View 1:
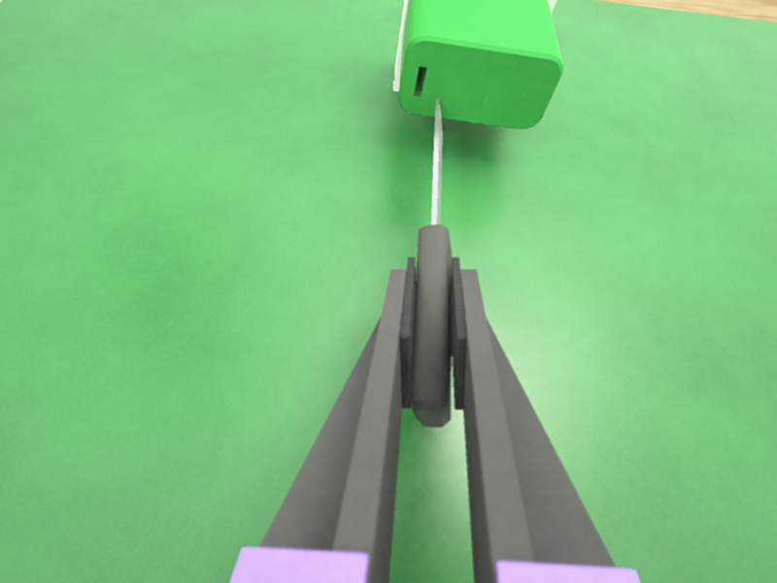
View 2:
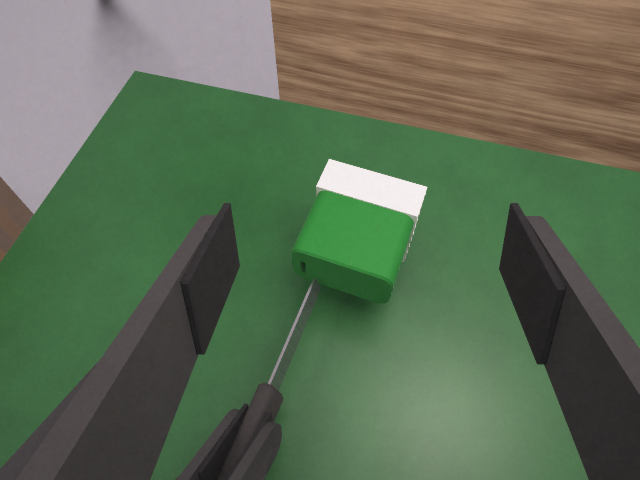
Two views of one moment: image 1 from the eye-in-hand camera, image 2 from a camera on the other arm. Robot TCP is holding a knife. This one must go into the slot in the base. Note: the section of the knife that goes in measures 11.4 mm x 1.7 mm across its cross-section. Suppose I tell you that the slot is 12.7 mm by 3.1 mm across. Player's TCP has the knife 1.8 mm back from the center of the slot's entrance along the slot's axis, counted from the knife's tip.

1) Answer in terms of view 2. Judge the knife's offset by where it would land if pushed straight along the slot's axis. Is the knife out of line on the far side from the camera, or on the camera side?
On the far side from the camera, 8 mm.
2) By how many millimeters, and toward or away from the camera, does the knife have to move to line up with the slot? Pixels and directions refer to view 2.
8 mm toward the camera.
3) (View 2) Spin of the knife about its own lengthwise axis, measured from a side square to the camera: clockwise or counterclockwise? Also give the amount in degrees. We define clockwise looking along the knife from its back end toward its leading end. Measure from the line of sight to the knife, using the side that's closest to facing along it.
Counterclockwise, 28°
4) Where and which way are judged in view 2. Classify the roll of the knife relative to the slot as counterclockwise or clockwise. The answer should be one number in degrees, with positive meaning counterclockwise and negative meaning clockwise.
18
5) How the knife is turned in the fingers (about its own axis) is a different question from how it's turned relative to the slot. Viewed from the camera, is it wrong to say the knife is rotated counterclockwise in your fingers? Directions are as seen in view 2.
No
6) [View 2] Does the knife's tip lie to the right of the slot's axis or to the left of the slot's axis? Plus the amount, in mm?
Right, 11 mm
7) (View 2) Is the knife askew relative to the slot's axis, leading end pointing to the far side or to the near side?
Near side
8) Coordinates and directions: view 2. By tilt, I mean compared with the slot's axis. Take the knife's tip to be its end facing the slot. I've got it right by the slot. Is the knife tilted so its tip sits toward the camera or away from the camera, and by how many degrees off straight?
Tip toward the camera, 2°
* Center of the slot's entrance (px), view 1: (420,82)
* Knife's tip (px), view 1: (439,110)
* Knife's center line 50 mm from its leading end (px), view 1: (436,203)
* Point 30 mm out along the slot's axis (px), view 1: (417,133)
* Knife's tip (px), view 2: (317,282)
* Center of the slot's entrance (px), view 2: (303,267)
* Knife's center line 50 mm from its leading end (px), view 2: (284,361)
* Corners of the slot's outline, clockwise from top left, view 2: (300,261), (305,262), (305,273), (300,271)
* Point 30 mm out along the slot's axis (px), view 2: (282,312)
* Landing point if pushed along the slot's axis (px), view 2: (318,280)
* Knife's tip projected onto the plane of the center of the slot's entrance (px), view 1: (439,107)
